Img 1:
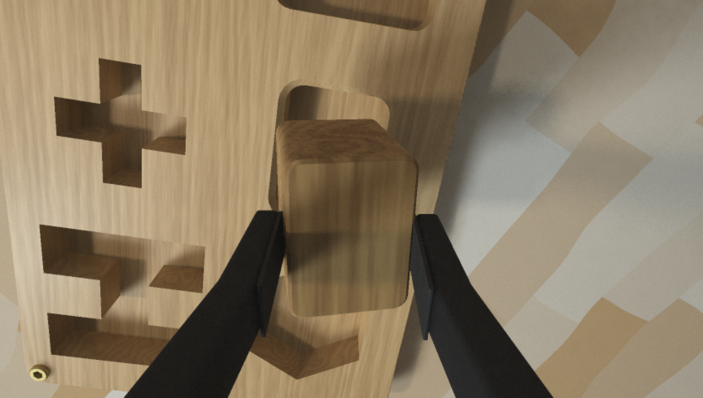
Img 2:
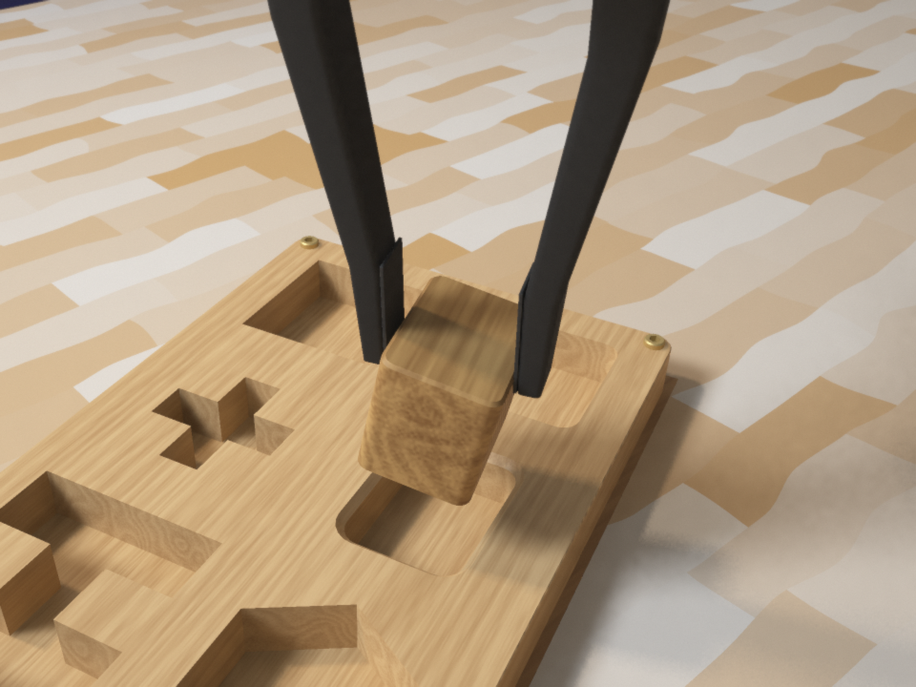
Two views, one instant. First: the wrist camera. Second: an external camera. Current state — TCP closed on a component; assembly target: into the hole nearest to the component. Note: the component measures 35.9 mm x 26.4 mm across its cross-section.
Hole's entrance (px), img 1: (330, 158)
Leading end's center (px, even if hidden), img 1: (328, 186)
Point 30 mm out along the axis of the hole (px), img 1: (326, 195)
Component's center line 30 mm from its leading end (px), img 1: (351, 240)
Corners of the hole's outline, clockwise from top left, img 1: (287, 83), (393, 100), (369, 225), (272, 211)
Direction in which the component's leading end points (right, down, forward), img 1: [-0.21, -0.39, 0.90]
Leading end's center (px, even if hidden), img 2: (435, 437)
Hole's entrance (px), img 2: (433, 497)
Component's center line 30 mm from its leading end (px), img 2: (464, 338)
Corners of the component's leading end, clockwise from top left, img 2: (410, 374), (505, 411), (463, 508), (357, 465)
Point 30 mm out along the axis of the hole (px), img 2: (437, 400)
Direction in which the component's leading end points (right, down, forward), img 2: [-0.22, 0.75, 0.62]
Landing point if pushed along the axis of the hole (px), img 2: (432, 501)
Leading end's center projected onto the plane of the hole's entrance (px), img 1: (331, 163)

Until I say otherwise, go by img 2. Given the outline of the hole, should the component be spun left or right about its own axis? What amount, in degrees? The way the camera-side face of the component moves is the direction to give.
Left, 7.9°

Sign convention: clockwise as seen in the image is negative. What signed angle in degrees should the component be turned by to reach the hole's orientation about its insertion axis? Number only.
-7.9

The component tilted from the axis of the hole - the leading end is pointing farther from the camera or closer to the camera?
Farther

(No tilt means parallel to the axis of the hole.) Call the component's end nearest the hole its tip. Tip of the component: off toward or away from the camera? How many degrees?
Away, 4.4°

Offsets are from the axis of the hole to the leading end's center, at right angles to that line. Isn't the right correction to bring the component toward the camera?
No

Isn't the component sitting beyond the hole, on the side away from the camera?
No

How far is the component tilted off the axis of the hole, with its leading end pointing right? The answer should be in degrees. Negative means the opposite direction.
-9.9

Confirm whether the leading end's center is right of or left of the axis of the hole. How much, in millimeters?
0 mm
